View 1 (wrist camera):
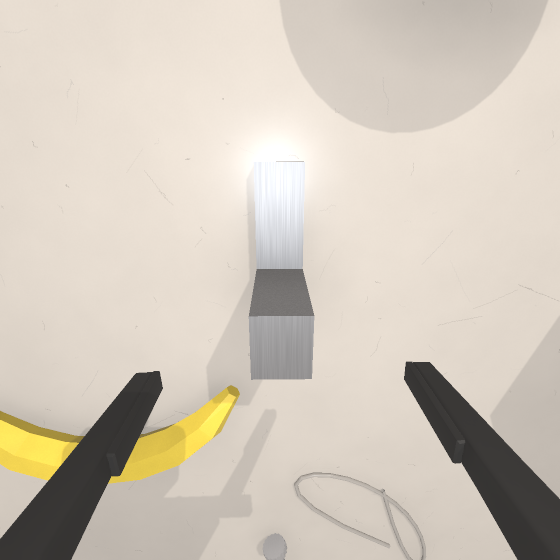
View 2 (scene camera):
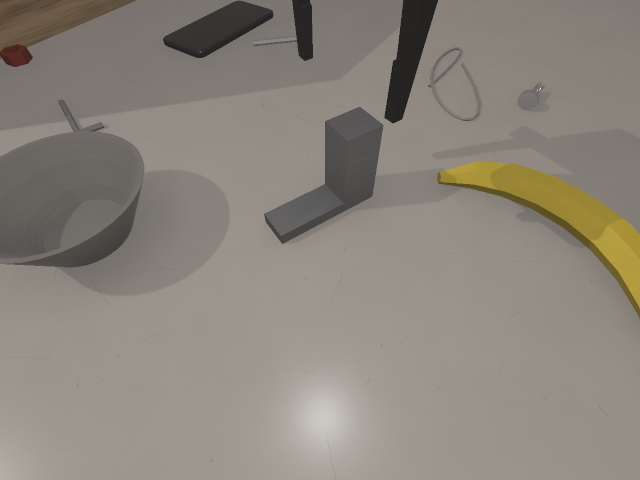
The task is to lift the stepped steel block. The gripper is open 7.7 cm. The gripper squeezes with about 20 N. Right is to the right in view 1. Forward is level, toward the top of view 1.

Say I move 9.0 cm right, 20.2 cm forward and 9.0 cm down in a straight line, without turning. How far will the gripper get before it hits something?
About 13.9 cm
